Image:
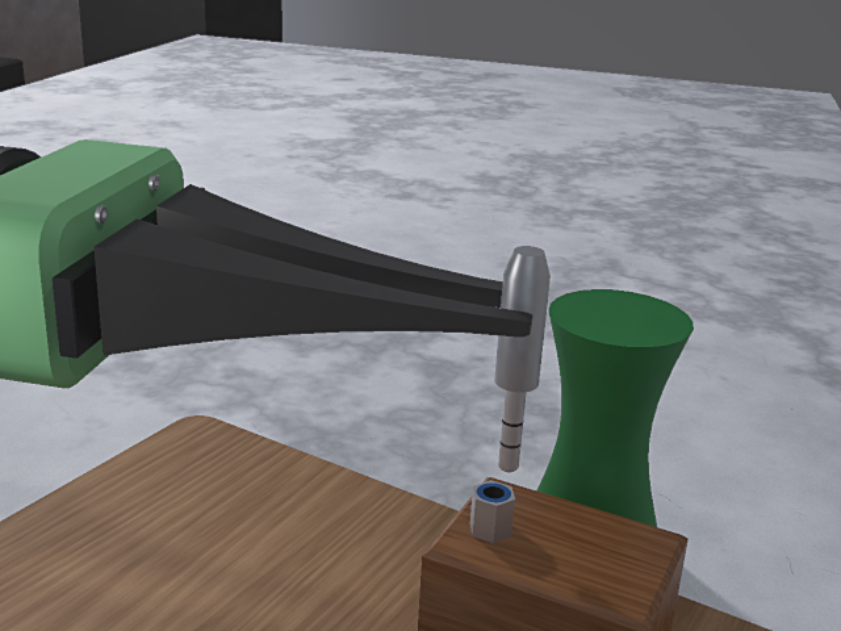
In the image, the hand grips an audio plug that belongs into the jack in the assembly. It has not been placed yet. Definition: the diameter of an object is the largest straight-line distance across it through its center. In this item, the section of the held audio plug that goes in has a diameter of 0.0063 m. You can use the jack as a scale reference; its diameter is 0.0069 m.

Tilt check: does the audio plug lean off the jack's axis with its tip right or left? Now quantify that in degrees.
0 degrees
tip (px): (508, 468)
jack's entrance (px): (493, 492)
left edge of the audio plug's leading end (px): (501, 467)
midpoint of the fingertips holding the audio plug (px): (534, 312)
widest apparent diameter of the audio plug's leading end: 14 px
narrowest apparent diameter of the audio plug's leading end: 8 px
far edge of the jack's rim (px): (494, 486)
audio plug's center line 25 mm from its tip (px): (515, 396)
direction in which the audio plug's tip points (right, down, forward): [-0.05, 0.92, 0.40]
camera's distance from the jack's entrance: 32.3 cm
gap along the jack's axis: 9.4 mm
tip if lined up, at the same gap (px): (496, 466)
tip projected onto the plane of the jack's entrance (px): (505, 494)
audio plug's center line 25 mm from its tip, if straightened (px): (515, 396)
